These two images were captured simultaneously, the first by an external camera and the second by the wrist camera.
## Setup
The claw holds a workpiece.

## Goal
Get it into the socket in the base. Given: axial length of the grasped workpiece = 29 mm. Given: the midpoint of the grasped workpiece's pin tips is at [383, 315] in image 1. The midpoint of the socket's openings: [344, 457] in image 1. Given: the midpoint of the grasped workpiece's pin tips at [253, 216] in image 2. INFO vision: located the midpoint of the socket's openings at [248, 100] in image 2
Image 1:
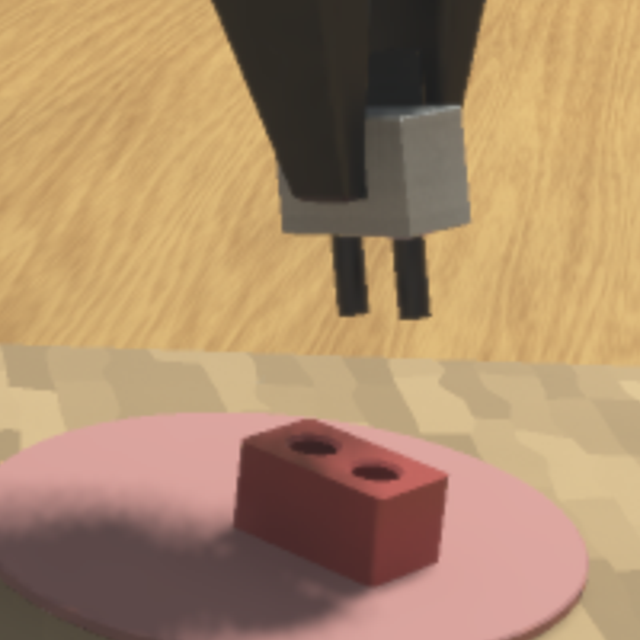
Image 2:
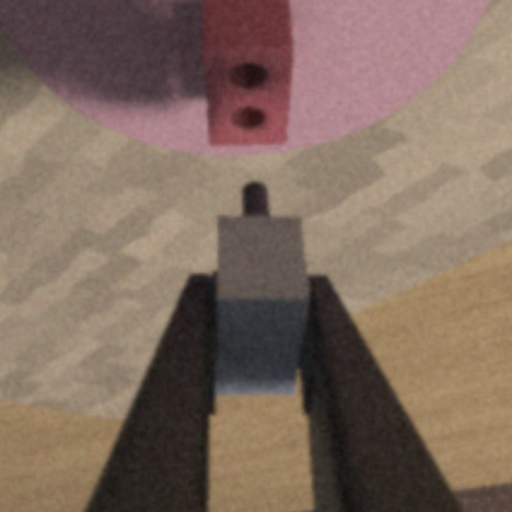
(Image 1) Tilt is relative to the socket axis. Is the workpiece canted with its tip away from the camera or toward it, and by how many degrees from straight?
Tip toward the camera, 8.7°
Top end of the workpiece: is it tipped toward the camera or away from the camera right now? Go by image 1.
away
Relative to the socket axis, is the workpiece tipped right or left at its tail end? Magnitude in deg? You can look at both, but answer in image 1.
11.4° left
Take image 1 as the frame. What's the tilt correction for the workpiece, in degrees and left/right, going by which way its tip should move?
11.4° left
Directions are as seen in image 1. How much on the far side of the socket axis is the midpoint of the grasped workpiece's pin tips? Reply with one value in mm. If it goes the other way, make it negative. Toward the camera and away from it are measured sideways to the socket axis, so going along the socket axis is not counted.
-2.5
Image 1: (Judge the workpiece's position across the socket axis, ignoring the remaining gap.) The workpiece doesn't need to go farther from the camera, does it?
Yes, it does.
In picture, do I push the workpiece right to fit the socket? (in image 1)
No
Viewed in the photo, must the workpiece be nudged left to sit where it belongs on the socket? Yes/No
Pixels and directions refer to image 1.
Yes
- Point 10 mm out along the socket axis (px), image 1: [351, 392]
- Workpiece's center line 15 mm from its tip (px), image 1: [374, 212]
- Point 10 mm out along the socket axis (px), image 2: [250, 143]
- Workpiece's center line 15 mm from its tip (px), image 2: [256, 279]
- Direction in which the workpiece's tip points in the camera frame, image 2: [-0.01, -0.73, 0.69]
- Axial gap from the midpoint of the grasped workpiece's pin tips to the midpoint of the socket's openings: 23.1 mm
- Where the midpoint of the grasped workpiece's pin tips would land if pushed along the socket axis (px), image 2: [248, 115]
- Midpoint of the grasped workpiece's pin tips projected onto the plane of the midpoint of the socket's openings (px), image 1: [366, 465]
